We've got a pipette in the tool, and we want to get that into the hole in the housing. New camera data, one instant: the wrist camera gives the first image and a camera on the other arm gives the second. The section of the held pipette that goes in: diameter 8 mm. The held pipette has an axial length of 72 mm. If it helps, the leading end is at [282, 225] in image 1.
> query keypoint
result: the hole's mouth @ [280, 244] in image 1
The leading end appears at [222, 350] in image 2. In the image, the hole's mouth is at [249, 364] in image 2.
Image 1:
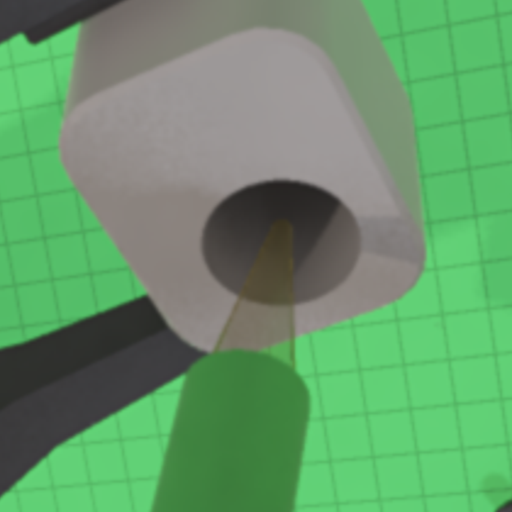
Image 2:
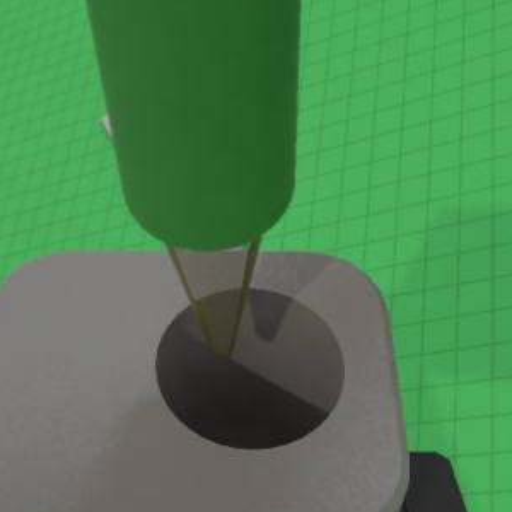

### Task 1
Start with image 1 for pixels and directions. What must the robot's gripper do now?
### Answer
Tilt the pipette's tail end 7° right, pivoting on its leading end. Shift the pipette 2.4 mm farther from the camera. Then guide it straight in.
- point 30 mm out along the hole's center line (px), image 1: [280, 482]
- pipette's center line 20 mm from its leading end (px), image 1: [251, 372]
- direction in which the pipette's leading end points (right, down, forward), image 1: [0.19, -0.68, 0.70]
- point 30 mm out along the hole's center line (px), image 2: [272, 80]
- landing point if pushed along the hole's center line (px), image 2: [222, 352]
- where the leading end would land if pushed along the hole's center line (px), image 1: [282, 224]
